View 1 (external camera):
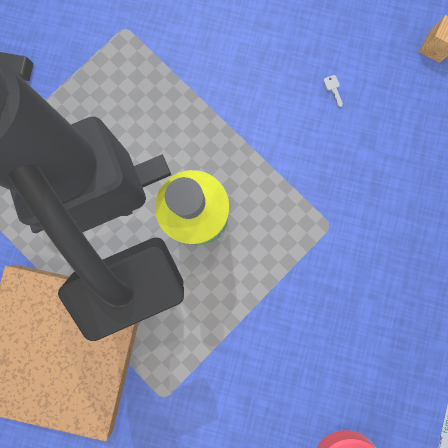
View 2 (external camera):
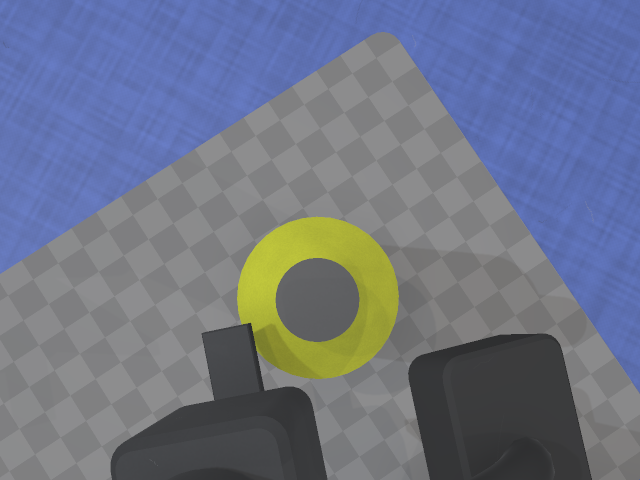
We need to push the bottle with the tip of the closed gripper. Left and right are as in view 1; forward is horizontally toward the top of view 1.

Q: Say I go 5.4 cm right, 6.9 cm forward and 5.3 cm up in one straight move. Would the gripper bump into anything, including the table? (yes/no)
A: no
